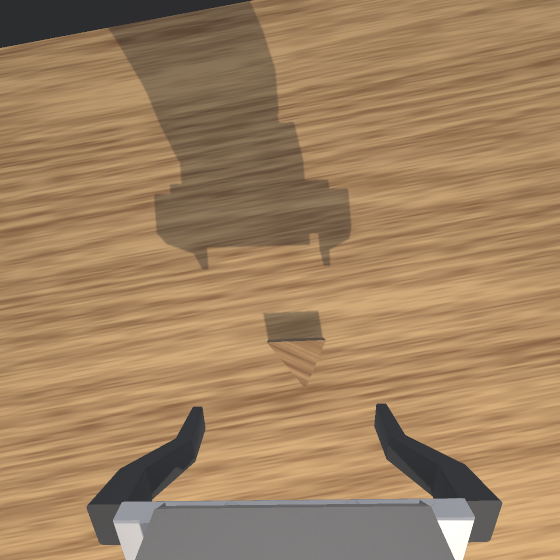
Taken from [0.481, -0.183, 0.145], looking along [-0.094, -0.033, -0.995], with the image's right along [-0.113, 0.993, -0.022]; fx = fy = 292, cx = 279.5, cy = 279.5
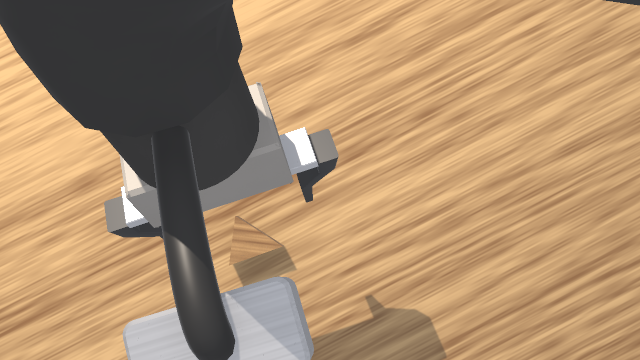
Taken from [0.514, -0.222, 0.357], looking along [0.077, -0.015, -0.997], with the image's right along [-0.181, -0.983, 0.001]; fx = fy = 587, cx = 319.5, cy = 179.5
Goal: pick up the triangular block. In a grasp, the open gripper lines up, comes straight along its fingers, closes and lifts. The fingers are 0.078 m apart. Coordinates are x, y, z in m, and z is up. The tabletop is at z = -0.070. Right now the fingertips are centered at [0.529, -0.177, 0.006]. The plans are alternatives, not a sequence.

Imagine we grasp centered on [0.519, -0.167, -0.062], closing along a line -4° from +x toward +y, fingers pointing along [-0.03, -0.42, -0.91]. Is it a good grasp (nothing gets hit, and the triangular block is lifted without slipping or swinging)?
Yes

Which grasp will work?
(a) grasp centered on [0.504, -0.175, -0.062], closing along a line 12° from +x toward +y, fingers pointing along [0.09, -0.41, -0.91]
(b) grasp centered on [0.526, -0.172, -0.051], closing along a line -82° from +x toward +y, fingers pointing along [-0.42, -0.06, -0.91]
(a)

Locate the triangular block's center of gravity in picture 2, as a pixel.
[250, 242]
